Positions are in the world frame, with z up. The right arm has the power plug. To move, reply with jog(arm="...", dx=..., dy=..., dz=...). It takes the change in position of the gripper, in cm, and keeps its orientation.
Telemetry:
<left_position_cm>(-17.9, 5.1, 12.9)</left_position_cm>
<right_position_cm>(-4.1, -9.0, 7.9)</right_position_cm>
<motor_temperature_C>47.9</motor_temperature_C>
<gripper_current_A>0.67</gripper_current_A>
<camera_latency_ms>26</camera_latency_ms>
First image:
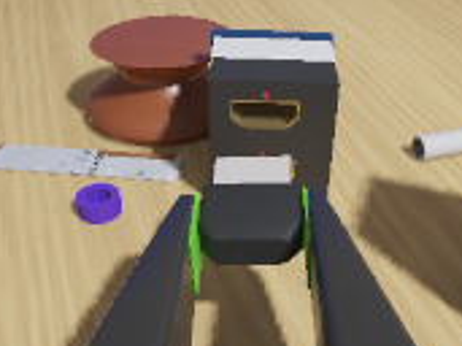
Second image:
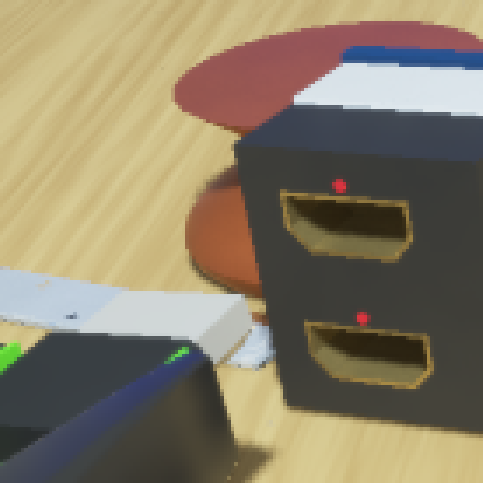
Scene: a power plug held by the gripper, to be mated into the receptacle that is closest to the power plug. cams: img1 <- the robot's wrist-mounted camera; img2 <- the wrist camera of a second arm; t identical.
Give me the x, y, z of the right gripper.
(-4.1, -9.0, 7.9)
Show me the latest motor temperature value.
47.9 C
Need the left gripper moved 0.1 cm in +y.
jog(arm="left", dx=0.0, dy=0.1, dz=0.0)
